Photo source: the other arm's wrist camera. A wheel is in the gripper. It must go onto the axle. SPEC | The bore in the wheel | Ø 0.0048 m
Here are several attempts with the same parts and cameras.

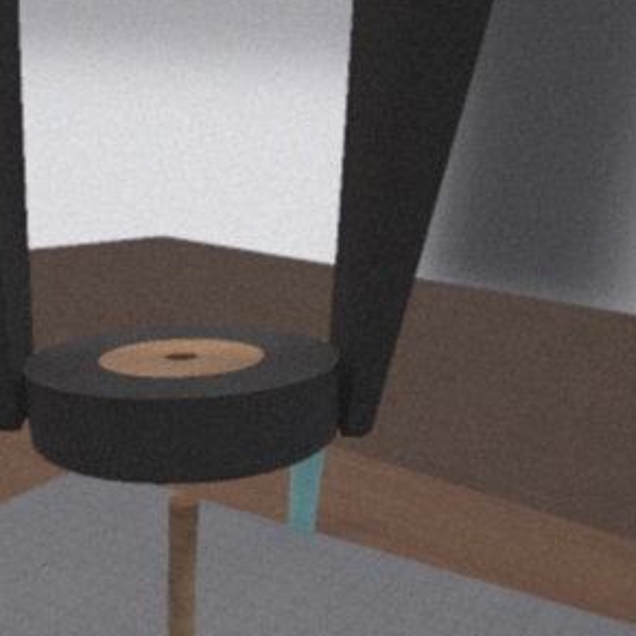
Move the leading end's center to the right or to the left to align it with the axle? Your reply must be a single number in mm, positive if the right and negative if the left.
0.0
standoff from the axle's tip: 10.5 mm

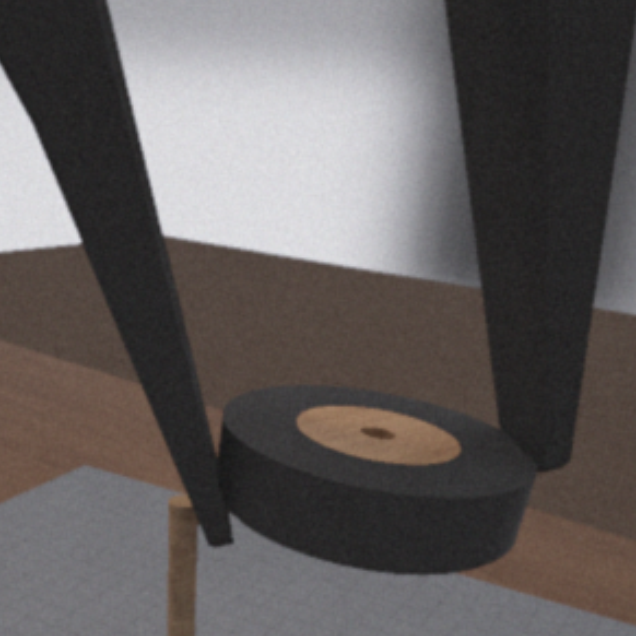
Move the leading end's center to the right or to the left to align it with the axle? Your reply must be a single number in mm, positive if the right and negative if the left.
-25.8
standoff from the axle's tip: 2.3 mm

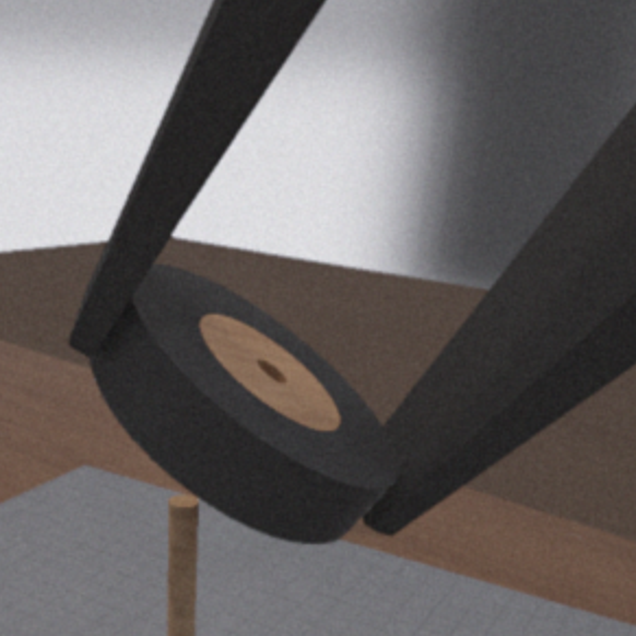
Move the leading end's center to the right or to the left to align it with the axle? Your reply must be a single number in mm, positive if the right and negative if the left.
-5.5
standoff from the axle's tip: 12.4 mm

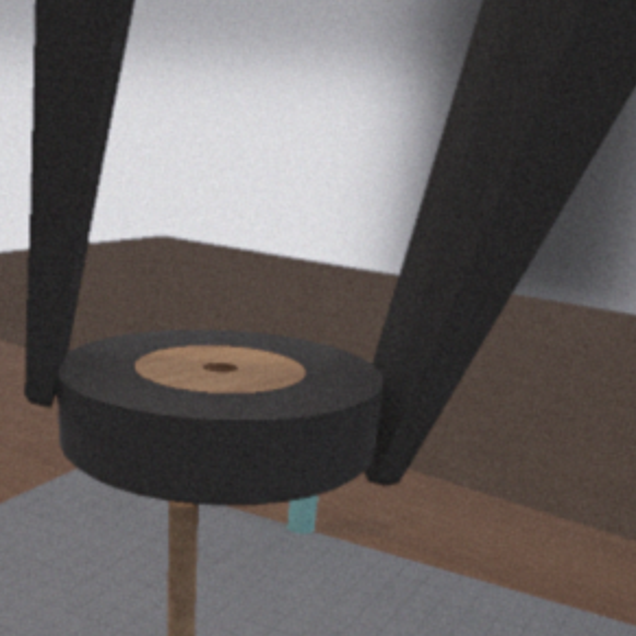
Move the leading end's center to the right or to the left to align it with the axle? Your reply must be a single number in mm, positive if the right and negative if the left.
-4.5
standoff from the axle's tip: 10.3 mm

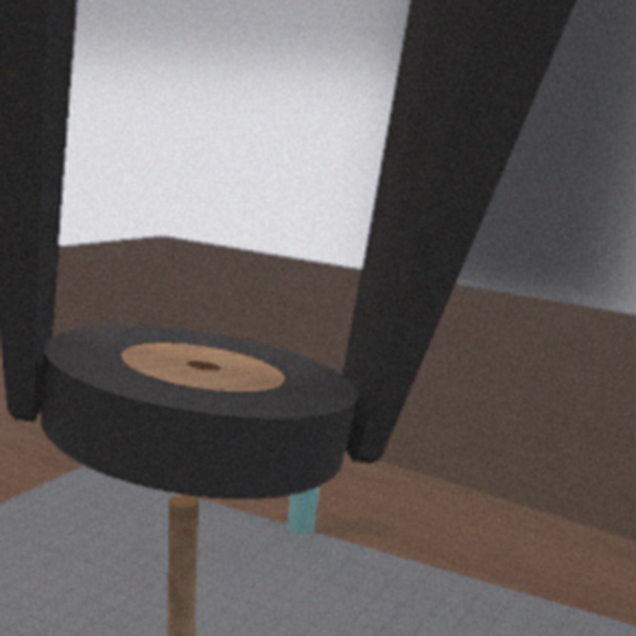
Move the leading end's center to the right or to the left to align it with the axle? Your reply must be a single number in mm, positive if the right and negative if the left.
-1.2
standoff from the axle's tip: 9.4 mm

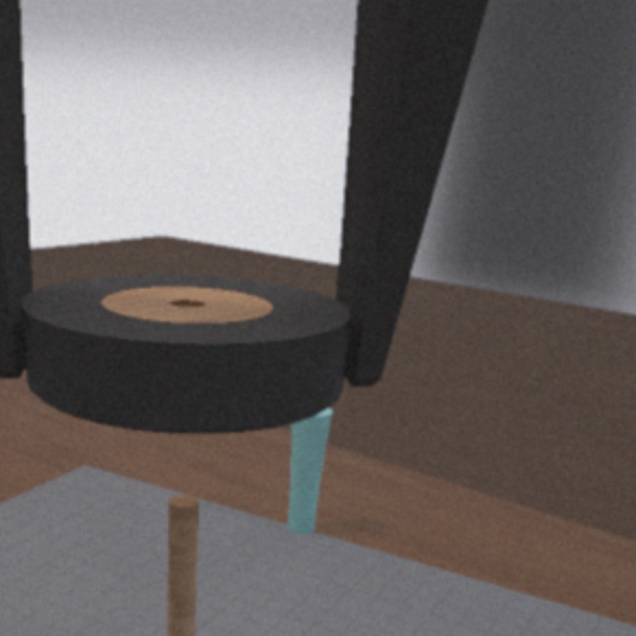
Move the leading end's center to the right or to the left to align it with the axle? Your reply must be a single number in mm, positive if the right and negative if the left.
0.0
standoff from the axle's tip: 17.6 mm

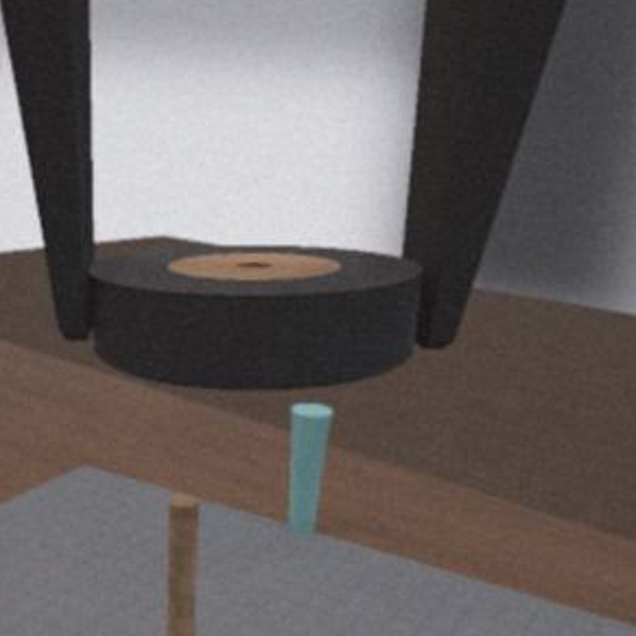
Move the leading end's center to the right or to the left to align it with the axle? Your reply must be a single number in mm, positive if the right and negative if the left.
-9.0
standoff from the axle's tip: 22.7 mm
